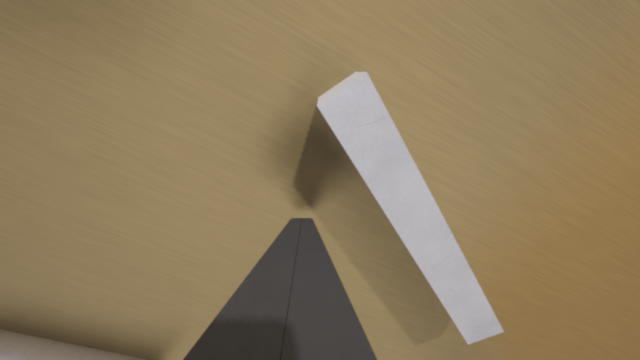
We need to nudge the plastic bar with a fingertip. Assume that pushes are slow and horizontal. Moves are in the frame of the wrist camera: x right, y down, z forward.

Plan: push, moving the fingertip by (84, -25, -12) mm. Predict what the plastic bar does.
It slides, and turns clockwise by about 45° (seen from above).

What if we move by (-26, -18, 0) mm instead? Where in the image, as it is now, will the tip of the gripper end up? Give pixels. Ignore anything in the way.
(249, 185)

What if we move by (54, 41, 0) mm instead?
(411, 304)

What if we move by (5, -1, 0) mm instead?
(311, 220)
